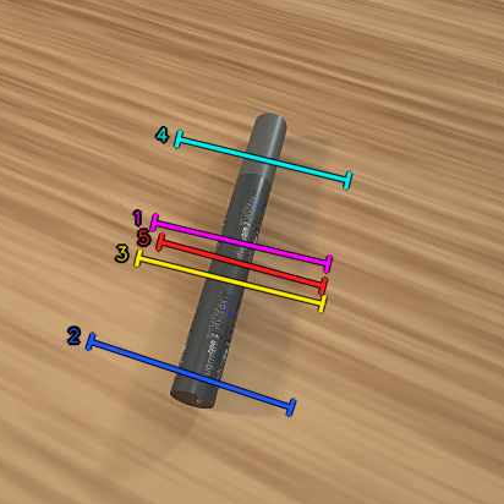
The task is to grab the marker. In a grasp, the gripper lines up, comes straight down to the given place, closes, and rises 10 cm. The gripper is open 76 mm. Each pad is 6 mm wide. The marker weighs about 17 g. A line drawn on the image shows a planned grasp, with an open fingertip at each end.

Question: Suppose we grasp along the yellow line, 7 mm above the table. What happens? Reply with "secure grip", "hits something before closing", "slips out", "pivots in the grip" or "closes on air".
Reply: secure grip
